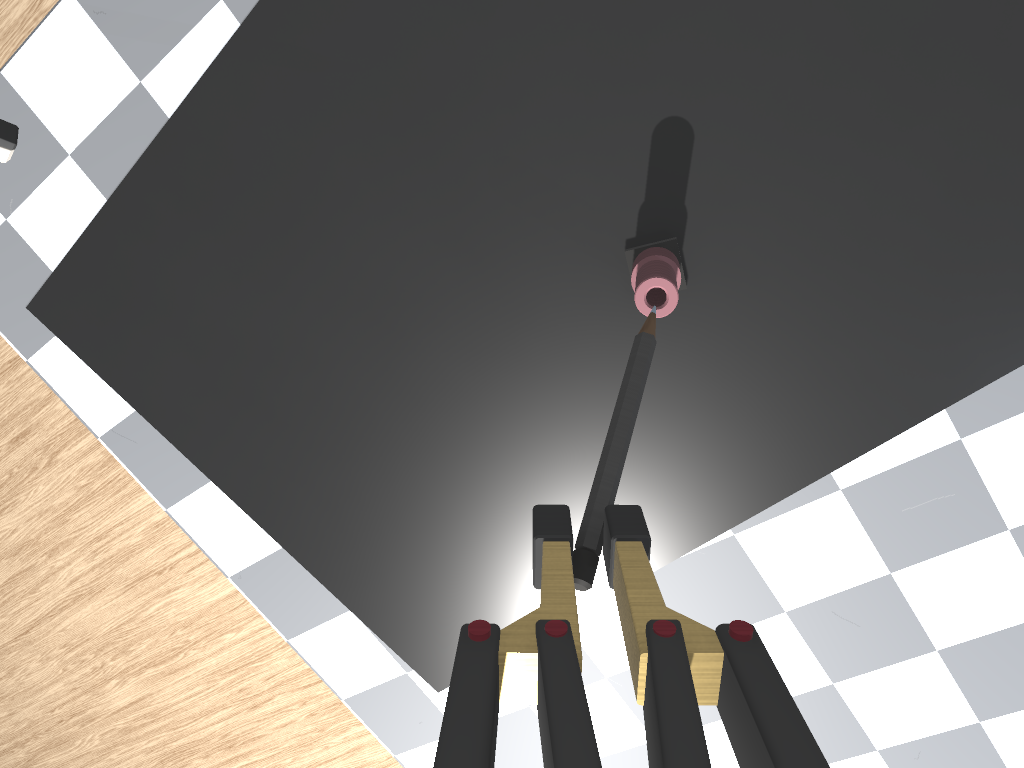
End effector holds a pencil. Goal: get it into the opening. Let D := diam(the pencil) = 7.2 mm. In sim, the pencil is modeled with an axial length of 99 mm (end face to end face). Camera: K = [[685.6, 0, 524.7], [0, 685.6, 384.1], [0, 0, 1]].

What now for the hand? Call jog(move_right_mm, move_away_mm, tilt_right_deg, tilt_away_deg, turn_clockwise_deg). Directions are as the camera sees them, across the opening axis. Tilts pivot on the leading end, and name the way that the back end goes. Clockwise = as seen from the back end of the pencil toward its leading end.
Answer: jog(0.5, 7.4, 12, -30, 0)

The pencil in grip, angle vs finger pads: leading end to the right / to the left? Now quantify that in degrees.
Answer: right, 18°

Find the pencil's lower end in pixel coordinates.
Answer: (655, 306)

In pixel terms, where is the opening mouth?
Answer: (656, 297)

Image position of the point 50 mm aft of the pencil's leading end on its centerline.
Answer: (620, 430)

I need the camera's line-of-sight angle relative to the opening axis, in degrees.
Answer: 17°

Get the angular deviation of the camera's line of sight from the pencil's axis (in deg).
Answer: 49°

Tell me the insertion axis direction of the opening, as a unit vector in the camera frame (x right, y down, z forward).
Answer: [0.17, -0.40, 0.90]

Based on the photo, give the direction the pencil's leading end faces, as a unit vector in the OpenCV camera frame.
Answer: [0.30, -0.79, 0.53]

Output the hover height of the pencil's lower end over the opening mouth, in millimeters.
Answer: 35.0 mm

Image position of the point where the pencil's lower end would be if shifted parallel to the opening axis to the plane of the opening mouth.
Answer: (654, 279)
